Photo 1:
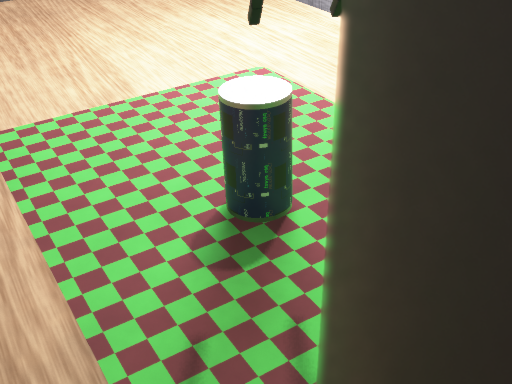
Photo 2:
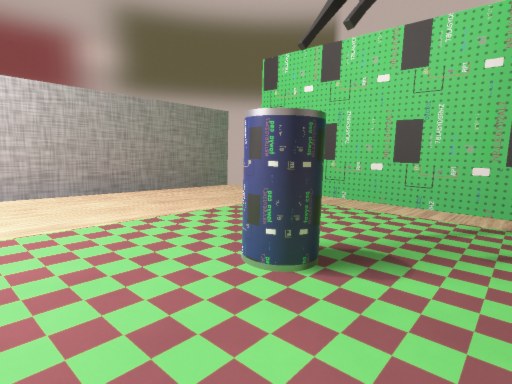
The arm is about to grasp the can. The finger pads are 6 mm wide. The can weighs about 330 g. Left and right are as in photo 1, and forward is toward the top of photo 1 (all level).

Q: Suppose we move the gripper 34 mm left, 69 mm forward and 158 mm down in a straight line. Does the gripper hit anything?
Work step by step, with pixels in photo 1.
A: Path of the gripper's tip: (294, 16) to (256, 157)
Height above the table: 198 mm to 40 mm
After 84 mm, a finger hits the can at (241, 100).
Answer: Yes.
